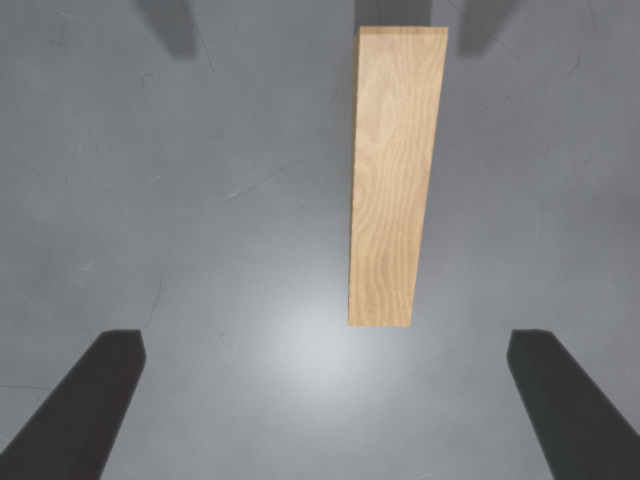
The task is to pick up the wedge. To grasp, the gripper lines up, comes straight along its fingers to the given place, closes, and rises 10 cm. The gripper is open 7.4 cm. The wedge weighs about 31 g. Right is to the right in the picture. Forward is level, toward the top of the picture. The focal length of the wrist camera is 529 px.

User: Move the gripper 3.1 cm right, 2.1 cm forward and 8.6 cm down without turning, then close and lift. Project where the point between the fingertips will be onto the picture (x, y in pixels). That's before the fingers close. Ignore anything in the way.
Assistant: [413, 176]

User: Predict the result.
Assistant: It's held firmly, and lifts cleanly.

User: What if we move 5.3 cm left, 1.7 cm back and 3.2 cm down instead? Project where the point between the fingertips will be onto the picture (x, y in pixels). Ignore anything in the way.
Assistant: [129, 344]

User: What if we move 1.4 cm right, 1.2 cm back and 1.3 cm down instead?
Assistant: [384, 365]

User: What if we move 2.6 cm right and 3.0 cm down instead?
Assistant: [427, 289]

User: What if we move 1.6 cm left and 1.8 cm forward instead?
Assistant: [242, 257]
